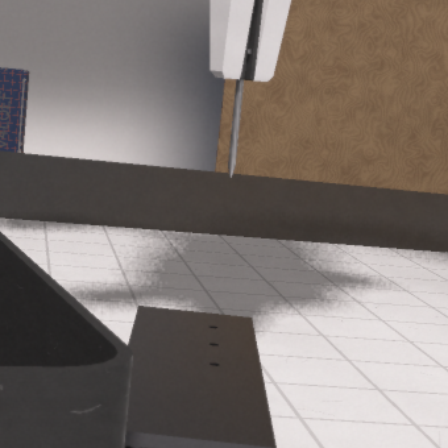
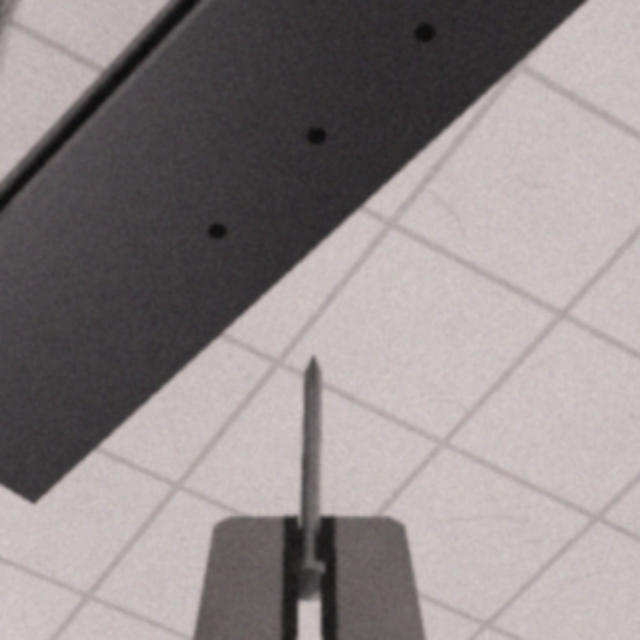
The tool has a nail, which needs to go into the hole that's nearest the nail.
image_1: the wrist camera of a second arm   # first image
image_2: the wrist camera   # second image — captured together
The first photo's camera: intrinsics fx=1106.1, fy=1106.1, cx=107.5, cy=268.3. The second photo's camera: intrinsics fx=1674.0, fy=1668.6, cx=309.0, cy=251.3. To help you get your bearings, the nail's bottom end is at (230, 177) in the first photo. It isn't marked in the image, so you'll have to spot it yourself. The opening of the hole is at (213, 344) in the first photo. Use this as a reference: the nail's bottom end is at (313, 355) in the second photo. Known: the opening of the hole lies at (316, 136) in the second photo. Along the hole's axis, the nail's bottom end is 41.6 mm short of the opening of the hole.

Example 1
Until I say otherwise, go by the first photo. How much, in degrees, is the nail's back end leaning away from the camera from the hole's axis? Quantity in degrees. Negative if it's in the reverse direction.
-0.3
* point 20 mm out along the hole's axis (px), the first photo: (222, 265)
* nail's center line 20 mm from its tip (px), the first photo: (238, 94)
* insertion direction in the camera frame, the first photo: [-0.09, 0.98, 0.19]
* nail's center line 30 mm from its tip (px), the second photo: (308, 580)
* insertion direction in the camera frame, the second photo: [0.00, -0.59, 0.81]
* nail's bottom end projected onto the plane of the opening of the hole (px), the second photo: (314, 133)
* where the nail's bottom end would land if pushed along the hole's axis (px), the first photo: (212, 344)
